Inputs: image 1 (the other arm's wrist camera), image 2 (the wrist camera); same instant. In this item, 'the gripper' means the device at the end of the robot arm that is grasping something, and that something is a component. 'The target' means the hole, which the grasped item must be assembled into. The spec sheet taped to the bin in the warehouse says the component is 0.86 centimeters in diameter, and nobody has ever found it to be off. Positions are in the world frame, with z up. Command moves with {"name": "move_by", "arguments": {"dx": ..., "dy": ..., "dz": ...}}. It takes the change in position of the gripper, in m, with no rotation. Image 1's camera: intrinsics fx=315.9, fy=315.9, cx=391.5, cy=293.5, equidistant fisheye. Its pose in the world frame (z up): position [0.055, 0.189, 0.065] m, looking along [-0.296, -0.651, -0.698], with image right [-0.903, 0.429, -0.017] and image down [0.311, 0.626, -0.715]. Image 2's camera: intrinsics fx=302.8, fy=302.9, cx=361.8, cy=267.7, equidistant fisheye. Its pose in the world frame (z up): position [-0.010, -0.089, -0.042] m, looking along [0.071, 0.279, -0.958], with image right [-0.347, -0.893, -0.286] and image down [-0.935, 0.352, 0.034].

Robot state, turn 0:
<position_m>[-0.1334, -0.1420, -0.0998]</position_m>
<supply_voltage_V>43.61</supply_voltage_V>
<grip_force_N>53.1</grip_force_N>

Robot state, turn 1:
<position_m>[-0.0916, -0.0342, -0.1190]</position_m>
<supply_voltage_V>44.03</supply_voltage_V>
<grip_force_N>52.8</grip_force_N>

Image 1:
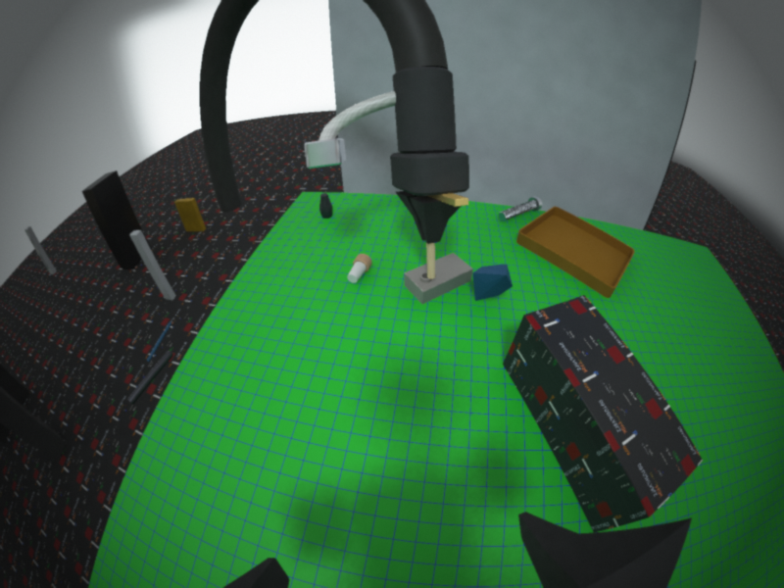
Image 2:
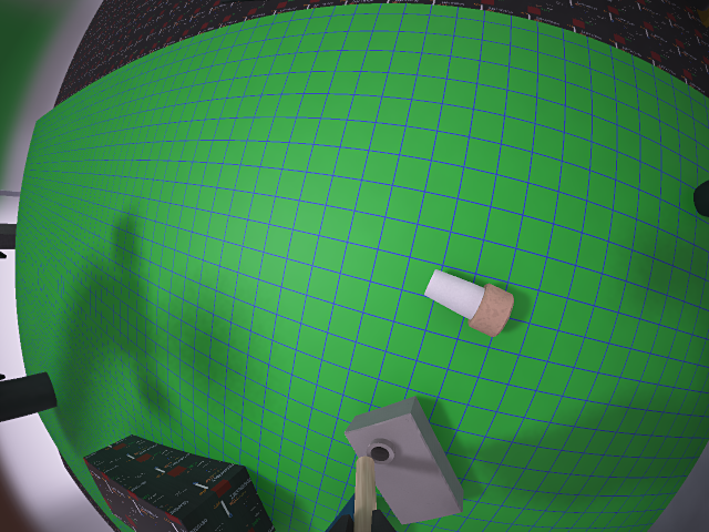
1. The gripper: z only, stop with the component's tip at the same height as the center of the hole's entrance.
{"name": "move_by", "arguments": {"dx": 0.0000, "dy": 0.0000, "dz": -0.0033}}
